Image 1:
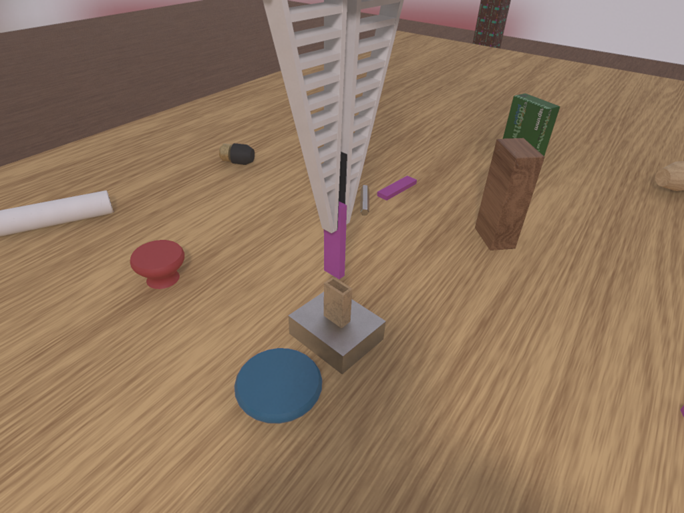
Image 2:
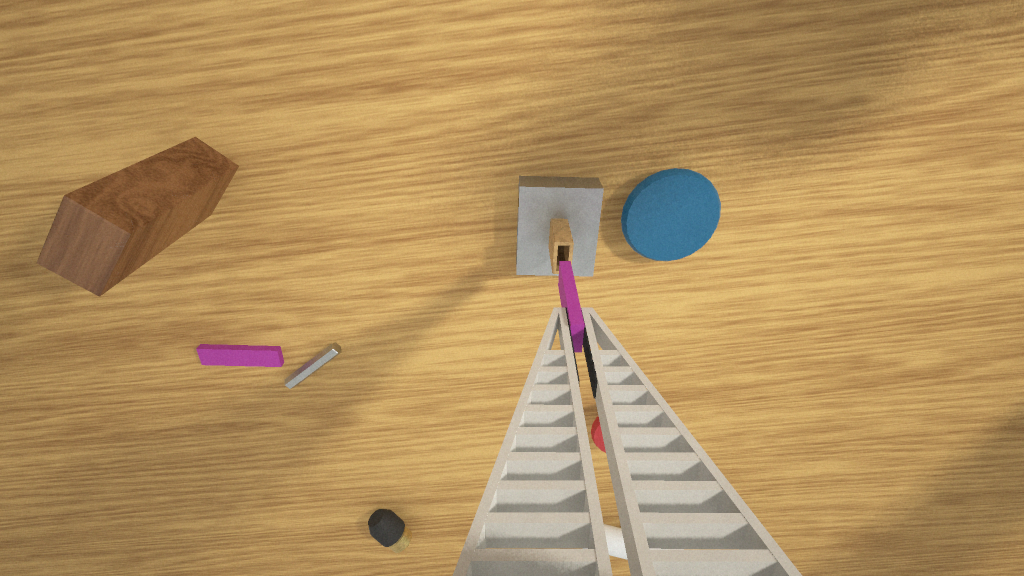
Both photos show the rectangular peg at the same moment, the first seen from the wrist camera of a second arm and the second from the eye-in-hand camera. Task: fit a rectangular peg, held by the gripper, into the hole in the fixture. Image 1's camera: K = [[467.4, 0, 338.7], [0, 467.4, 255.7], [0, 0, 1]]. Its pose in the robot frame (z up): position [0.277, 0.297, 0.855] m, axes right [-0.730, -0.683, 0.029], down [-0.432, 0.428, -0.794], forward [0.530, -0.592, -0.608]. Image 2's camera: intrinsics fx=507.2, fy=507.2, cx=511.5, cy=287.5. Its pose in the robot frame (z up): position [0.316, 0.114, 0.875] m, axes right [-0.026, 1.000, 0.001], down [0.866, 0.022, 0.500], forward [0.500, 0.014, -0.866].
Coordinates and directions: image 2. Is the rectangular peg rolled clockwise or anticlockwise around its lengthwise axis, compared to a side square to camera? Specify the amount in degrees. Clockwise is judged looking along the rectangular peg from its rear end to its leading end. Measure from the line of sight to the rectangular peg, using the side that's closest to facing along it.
clockwise, 12.5°
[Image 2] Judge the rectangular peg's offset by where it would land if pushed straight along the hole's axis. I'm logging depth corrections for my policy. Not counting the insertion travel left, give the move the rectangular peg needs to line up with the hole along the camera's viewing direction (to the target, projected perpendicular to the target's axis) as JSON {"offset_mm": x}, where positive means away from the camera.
{"offset_mm": -3.3}
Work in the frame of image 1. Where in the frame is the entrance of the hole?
[338, 285]
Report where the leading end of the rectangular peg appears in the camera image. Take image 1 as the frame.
[334, 273]
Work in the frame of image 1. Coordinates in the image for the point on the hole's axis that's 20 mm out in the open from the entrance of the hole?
[339, 259]
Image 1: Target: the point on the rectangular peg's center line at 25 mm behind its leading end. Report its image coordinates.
[334, 238]
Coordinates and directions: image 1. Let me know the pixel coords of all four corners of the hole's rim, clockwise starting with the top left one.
[327, 283], [333, 279], [348, 288], [342, 293]
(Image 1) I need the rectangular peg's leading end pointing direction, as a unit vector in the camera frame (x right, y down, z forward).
[-0.02, 0.80, 0.60]
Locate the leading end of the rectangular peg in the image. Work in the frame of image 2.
[564, 273]
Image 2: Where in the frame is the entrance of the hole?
[562, 258]
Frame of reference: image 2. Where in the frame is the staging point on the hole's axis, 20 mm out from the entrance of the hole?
[567, 280]
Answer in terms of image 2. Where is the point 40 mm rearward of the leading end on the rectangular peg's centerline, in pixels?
[574, 325]
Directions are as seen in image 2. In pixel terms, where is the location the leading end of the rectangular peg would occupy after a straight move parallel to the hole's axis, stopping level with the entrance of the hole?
[562, 265]
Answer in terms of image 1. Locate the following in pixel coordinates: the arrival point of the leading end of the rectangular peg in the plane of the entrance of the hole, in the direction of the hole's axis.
[333, 283]
